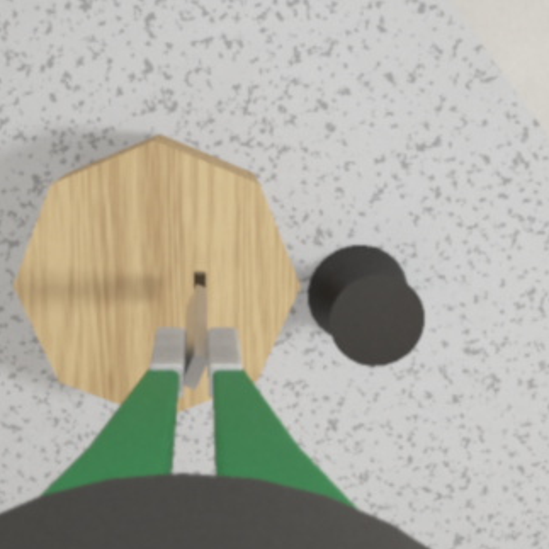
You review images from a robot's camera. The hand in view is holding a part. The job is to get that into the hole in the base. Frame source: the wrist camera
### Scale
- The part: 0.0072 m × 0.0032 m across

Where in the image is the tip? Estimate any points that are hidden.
x=196, y=297
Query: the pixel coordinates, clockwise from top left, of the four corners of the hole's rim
x=193, y=271, x=206, y=271, x=206, y=296, x=193, y=296
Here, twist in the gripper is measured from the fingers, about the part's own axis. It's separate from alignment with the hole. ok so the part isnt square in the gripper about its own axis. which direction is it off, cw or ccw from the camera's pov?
cw
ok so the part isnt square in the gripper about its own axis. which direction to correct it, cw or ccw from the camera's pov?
ccw
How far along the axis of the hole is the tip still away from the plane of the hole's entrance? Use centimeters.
Can't tell exactly when looking along the axis: about 0.10 to 2.50 cm. A look from the side would help.
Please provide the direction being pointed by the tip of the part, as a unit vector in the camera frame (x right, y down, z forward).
[0.00, -0.25, 0.97]
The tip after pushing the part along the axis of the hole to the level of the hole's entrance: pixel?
x=197, y=288
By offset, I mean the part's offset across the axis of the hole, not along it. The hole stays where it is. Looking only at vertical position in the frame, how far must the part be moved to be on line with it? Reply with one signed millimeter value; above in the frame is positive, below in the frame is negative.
+1.2 mm
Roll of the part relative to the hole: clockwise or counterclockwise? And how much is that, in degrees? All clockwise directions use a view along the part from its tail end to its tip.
clockwise, 22.8°
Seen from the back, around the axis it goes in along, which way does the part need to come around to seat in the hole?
Counterclockwise
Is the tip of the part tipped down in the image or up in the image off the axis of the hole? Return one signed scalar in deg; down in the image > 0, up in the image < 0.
0.0
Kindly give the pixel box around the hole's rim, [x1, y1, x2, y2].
[193, 271, 206, 296]
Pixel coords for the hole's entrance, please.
x=199, y=284
